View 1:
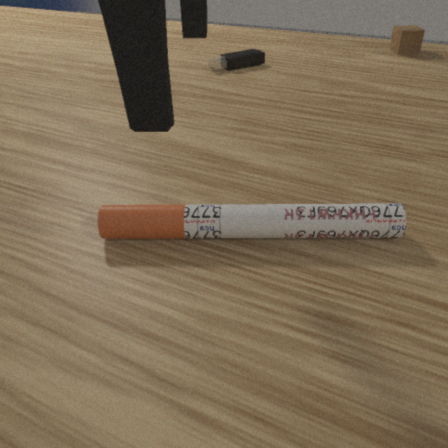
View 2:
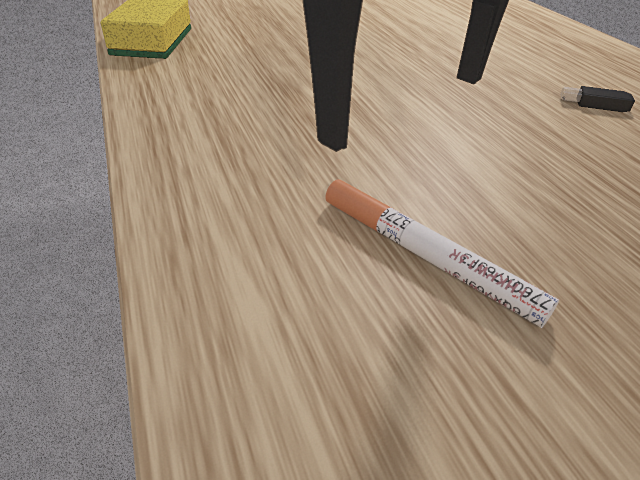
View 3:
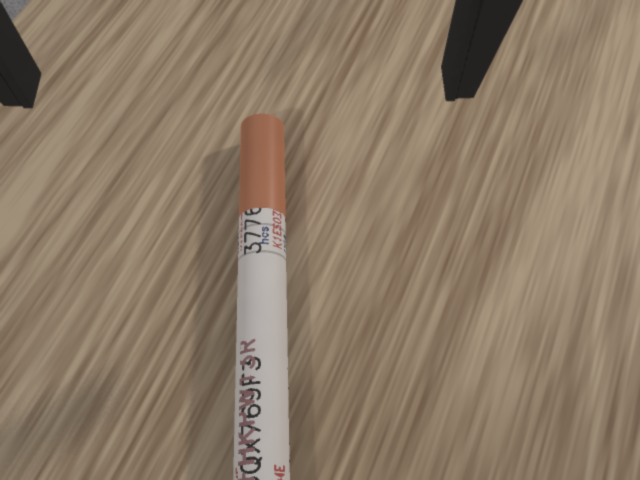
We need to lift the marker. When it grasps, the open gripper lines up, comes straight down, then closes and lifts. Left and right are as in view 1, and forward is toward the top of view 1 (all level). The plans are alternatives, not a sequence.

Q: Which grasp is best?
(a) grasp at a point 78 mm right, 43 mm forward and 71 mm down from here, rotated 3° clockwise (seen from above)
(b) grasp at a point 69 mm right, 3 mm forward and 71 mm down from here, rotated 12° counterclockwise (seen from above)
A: (b)

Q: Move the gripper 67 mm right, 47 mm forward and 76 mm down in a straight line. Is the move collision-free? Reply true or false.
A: false

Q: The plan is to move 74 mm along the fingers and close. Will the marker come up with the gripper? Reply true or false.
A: true

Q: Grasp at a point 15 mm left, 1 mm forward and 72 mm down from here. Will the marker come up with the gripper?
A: Yes.

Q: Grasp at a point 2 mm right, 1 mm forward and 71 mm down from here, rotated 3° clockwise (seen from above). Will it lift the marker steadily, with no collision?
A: Yes

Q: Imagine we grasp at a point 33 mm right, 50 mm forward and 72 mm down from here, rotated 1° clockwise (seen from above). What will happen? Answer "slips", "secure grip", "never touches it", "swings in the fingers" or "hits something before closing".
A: hits something before closing

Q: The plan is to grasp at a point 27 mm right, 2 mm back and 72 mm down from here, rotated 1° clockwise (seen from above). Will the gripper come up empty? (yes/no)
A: no

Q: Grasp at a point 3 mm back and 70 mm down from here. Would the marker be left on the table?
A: No.
